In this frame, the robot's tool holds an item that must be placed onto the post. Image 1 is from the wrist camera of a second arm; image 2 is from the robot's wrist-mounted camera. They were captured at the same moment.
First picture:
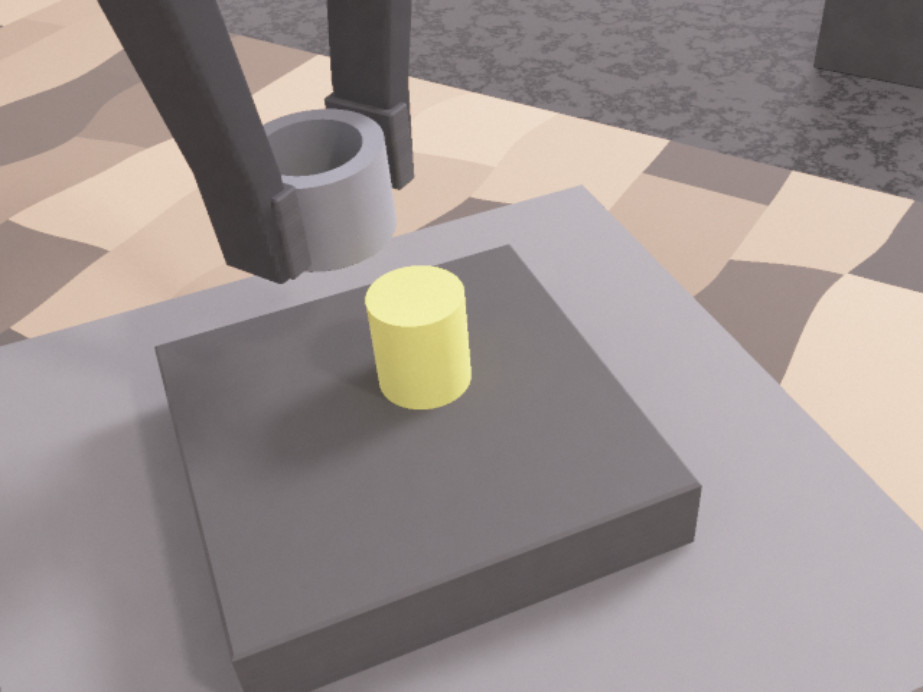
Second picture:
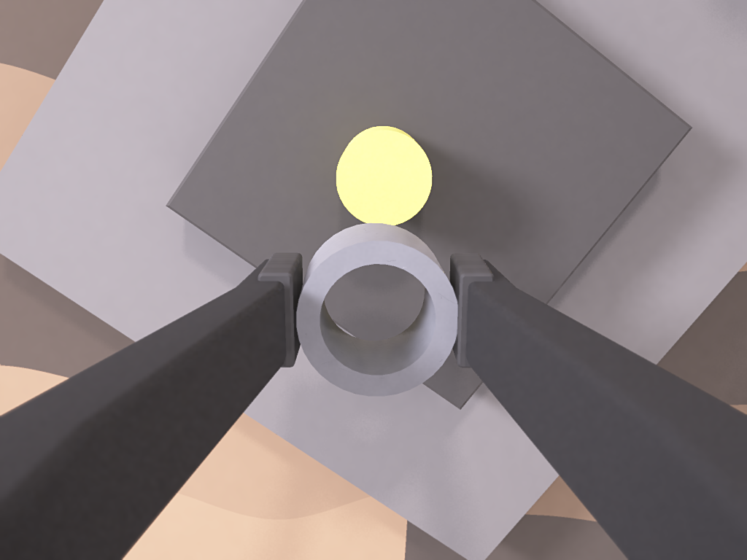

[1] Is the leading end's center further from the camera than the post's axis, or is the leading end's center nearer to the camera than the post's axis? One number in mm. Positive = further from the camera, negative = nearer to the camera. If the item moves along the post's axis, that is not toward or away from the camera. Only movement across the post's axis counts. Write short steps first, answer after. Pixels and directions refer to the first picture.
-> Leading end at (327, 229), post at (414, 295)
Gap along the axis ≈ 8.7 mm
Pushed straight on, it lands at (333, 260)
Its miss has a component of 46.2 px further from the camera
Scale that way ≈ 2.6 px/mm
Offset = 46.2 / 2.6 = 17.8 mm
Answer: 17.8
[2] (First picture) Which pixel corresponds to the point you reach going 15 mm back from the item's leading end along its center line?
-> (315, 172)
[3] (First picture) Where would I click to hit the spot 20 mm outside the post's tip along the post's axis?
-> (405, 218)
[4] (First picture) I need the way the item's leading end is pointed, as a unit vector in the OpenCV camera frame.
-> [0.08, 0.72, 0.69]
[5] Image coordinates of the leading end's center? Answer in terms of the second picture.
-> (374, 292)
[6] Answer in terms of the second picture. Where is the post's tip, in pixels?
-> (384, 179)
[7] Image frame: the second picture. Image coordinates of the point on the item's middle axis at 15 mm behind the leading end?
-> (376, 311)
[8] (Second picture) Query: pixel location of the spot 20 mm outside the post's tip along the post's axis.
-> (385, 189)
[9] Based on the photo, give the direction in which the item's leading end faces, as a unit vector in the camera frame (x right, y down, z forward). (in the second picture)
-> [-0.04, -0.23, 0.97]
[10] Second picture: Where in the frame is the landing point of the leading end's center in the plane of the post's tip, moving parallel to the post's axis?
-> (374, 282)
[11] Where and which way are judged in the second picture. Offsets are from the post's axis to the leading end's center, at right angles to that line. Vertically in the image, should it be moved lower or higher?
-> Higher
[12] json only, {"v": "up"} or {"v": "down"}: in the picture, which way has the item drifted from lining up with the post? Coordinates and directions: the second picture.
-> {"v": "down"}
